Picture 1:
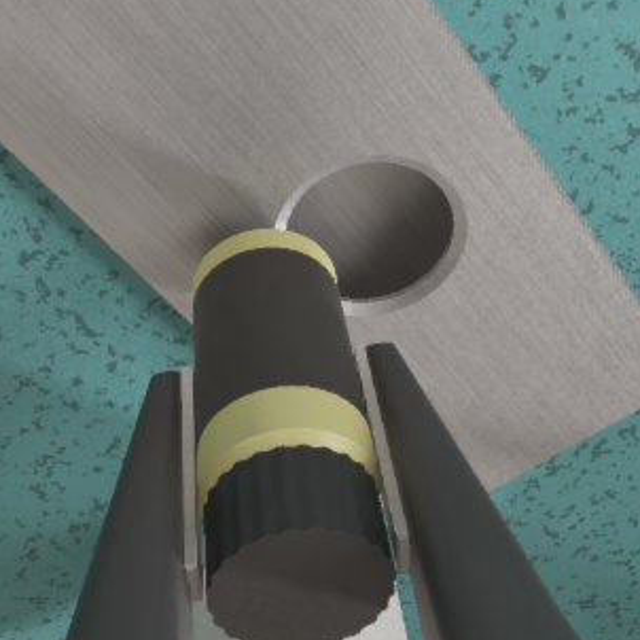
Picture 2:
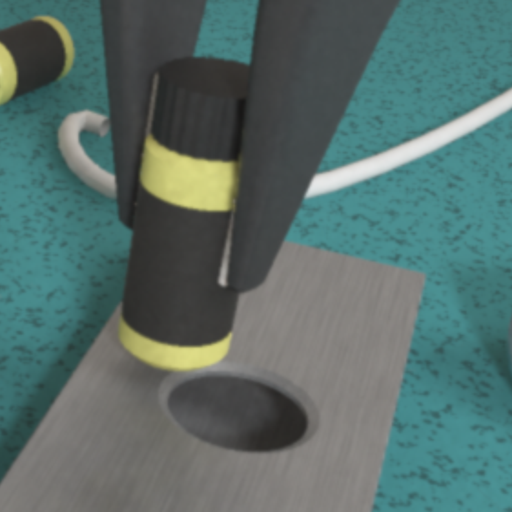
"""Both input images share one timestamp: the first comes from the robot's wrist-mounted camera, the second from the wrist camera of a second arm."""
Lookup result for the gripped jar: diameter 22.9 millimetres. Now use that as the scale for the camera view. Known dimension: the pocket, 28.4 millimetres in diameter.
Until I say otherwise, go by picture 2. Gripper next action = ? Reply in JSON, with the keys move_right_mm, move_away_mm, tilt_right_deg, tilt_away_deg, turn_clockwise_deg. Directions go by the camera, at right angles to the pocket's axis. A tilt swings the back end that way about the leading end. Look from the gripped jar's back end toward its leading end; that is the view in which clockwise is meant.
{"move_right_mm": 15.5, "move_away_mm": -10.0, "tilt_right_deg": 0, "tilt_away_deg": 0, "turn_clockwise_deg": 0}
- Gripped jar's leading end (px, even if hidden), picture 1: (263, 280)
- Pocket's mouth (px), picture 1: (370, 239)
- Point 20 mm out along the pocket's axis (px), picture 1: (393, 317)
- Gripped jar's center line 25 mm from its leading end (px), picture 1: (277, 389)
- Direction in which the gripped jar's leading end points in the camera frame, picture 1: [-0.11, -0.50, 0.86]
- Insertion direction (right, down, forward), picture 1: [-0.11, -0.50, 0.86]
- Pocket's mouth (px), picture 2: (238, 404)
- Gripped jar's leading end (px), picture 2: (171, 346)
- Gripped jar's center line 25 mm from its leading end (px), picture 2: (190, 237)
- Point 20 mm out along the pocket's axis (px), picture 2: (257, 319)
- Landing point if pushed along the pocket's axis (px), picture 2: (168, 365)
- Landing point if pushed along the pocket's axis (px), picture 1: (261, 262)
